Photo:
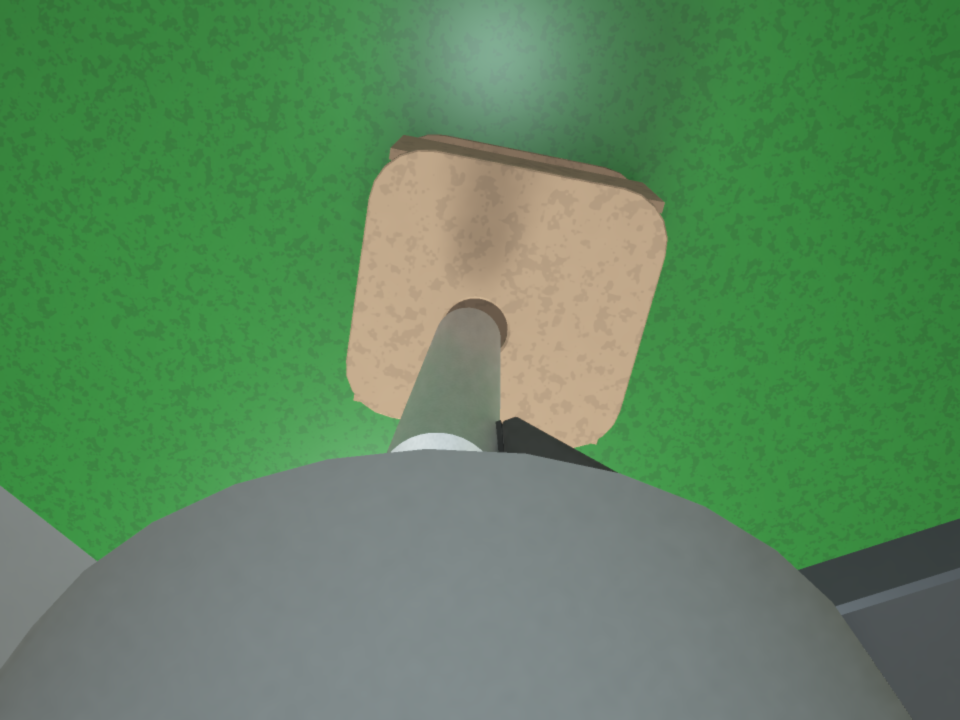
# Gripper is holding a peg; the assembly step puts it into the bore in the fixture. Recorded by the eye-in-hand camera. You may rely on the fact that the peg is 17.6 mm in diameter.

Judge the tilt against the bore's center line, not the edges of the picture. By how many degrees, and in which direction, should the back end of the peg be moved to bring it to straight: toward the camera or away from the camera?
8°, away from the camera
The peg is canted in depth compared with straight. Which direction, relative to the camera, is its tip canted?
Away from the camera
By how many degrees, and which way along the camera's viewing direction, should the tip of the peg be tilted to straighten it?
8° toward the camera
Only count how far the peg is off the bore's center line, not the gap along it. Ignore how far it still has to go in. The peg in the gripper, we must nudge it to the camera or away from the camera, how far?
Away from the camera, 1.9 mm.
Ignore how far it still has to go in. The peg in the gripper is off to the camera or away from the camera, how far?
To the camera, 1.9 mm.
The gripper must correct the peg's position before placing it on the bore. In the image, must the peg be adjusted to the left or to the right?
To the right
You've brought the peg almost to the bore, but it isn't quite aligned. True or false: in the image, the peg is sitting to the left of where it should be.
True
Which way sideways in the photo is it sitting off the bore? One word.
left
